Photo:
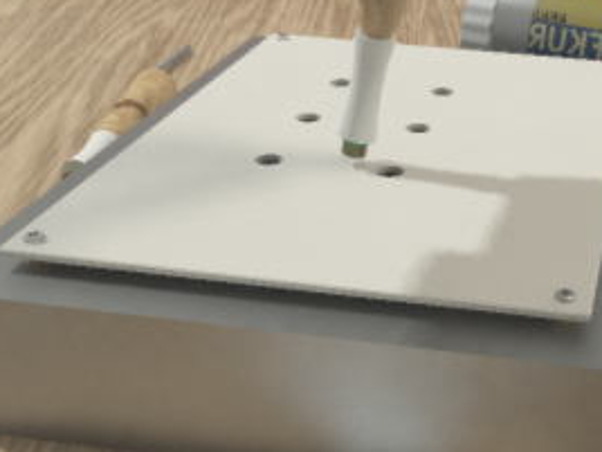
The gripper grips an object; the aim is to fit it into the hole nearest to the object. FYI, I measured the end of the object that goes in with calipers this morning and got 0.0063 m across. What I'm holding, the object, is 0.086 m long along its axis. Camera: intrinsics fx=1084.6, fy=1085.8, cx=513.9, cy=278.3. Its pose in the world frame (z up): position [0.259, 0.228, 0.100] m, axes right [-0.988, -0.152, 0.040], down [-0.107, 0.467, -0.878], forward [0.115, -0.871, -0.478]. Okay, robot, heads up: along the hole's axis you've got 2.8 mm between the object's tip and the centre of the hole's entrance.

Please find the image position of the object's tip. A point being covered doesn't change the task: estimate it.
[353, 153]
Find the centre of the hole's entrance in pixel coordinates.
[389, 171]
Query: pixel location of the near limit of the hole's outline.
[390, 177]
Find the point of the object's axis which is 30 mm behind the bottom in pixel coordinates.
[375, 38]
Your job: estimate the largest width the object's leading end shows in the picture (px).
25 px
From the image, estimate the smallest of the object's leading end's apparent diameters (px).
9 px
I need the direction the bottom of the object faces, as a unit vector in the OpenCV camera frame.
[-0.24, 0.86, 0.44]
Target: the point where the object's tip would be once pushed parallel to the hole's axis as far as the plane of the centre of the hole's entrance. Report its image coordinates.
[353, 163]
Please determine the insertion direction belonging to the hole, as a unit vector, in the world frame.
[0.00, 0.00, -1.00]
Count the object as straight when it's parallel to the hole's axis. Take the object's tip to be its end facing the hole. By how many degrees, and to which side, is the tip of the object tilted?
12° to the left
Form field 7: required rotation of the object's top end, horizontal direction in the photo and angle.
Left, 12°
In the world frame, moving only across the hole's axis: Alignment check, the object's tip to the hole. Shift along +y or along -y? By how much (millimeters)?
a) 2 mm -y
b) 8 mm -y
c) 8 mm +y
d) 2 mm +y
d
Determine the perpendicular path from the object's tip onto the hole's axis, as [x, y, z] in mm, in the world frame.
[-9.9, 2.5, 0.0]
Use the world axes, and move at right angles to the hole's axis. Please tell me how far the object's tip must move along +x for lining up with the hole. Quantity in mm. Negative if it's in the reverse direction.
-10
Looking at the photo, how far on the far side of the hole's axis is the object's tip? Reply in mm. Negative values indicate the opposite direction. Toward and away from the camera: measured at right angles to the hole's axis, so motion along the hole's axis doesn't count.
+5
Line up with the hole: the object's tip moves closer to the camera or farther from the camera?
closer
